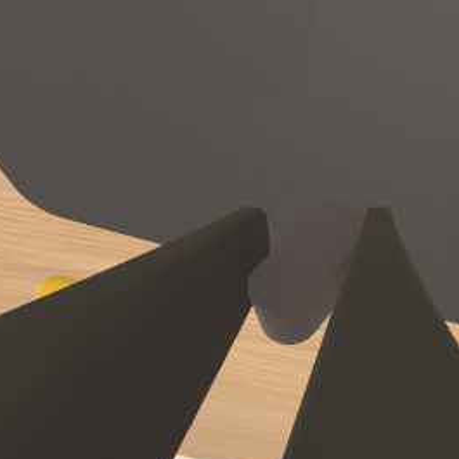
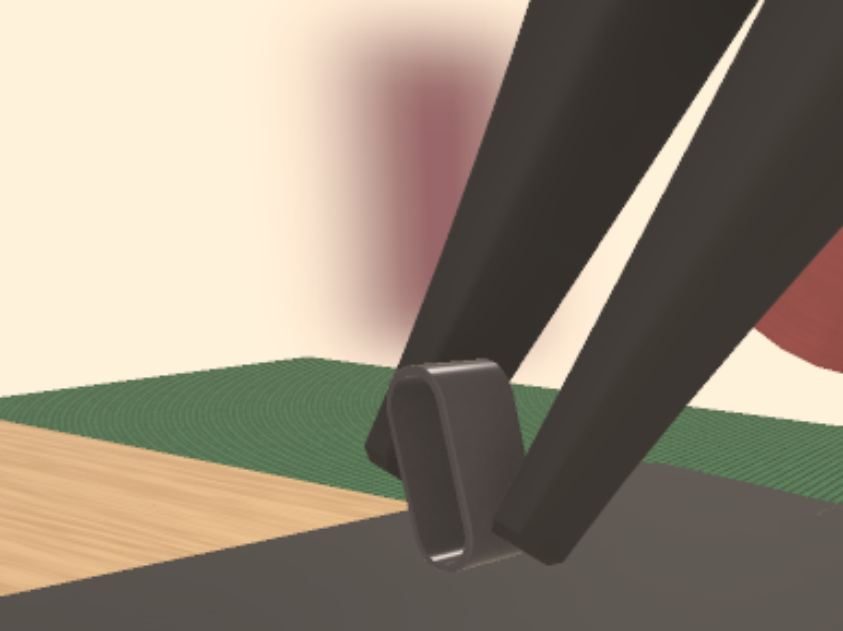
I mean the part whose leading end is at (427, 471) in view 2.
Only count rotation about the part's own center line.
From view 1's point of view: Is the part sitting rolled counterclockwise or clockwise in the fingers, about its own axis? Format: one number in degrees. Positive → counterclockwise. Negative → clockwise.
-31
